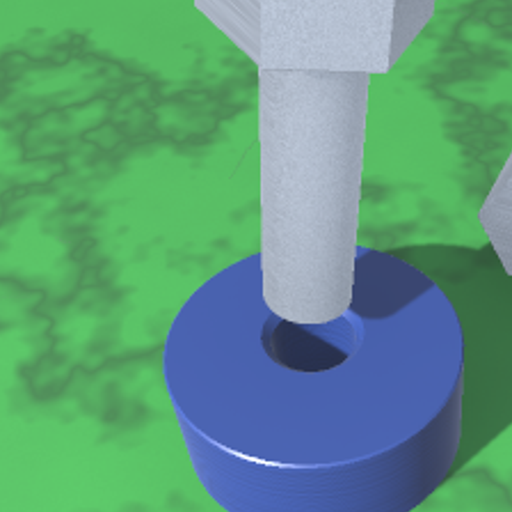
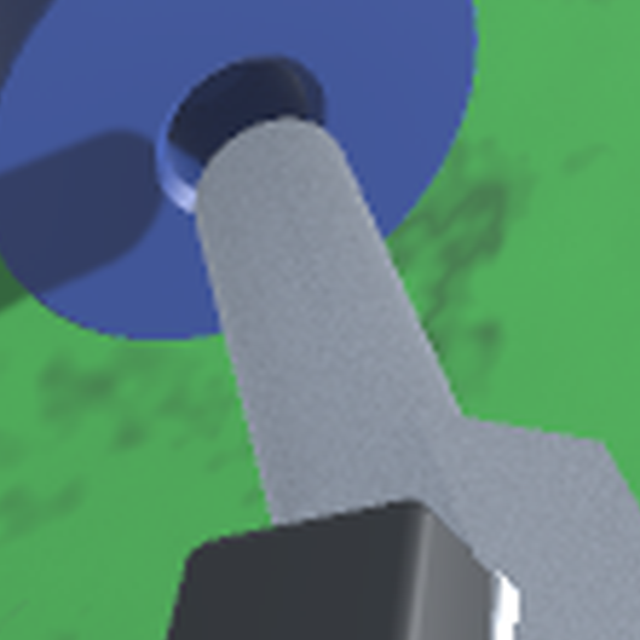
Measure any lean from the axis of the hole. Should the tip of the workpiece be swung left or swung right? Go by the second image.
It should be swung left.
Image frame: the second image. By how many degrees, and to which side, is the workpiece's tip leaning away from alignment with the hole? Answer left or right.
5 degrees, right
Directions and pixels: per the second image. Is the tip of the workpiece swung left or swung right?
It's swung right.
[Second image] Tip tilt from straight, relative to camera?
5° away from the camera.
